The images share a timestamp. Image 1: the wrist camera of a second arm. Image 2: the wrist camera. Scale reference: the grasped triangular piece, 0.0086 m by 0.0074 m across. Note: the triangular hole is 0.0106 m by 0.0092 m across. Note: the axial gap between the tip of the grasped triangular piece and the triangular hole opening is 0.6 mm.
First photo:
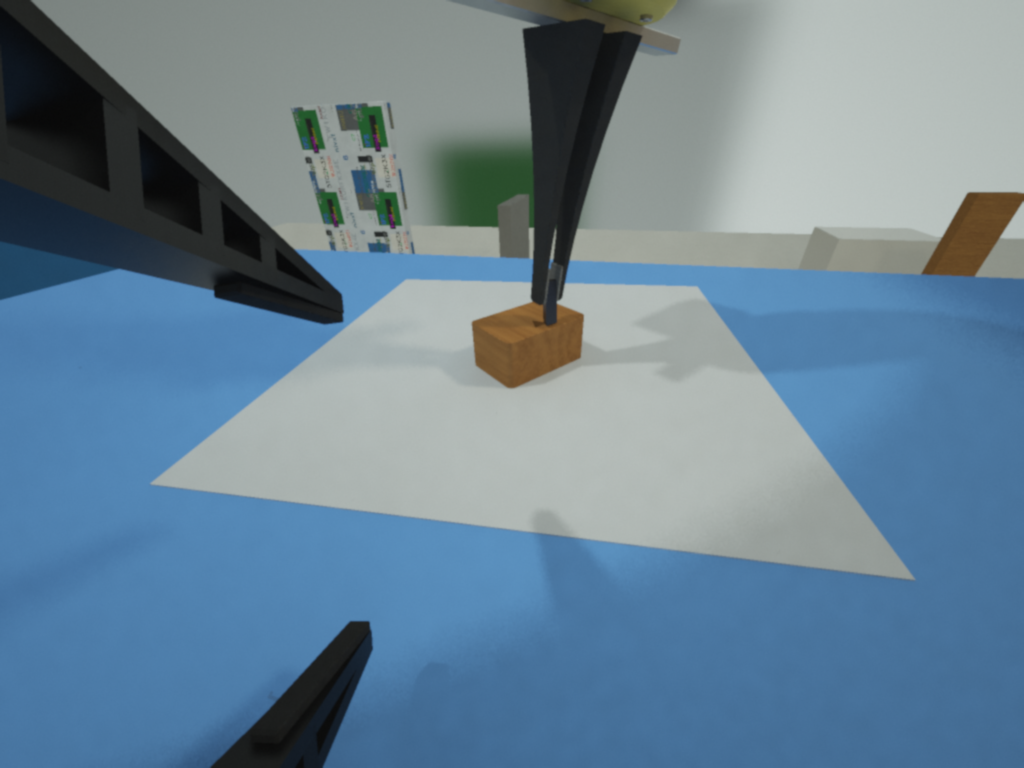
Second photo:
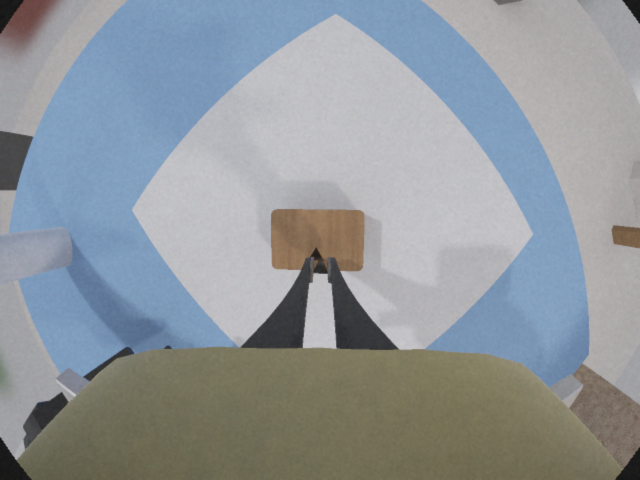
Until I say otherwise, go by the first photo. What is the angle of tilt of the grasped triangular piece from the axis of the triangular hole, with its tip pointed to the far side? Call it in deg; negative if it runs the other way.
-7

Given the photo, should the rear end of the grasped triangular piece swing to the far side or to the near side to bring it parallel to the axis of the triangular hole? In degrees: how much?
7° to the near side

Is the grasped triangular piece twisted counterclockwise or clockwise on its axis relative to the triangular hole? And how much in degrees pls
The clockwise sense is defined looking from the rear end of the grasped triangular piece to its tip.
0°

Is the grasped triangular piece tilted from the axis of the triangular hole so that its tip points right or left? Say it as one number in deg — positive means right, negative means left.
2

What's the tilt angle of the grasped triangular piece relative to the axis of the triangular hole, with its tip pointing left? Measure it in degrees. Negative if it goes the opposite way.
-2

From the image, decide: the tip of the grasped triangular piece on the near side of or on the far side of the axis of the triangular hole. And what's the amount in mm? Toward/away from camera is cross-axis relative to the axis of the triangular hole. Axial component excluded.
2.2 mm to the near side

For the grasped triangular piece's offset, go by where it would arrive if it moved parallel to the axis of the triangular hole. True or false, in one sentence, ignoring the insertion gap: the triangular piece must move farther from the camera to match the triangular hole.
True, it must move farther from the camera.
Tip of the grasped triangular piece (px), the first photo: (548, 324)
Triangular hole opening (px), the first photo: (538, 323)
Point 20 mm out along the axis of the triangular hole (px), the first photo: (539, 291)
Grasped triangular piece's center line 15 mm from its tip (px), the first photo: (548, 298)
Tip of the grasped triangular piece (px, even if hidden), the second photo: (320, 264)
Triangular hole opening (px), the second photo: (316, 256)
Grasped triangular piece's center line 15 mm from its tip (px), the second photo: (320, 267)
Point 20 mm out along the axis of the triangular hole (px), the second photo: (313, 262)
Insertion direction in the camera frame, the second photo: [0.05, -0.09, 0.99]
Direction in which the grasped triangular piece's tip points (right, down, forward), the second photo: [-0.01, 0.03, 1.00]
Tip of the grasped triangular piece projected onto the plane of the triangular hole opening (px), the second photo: (320, 264)
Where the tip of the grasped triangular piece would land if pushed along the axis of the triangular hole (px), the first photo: (548, 325)

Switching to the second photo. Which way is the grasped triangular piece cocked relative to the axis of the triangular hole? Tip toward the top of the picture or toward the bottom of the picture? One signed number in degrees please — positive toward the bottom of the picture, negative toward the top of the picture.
7
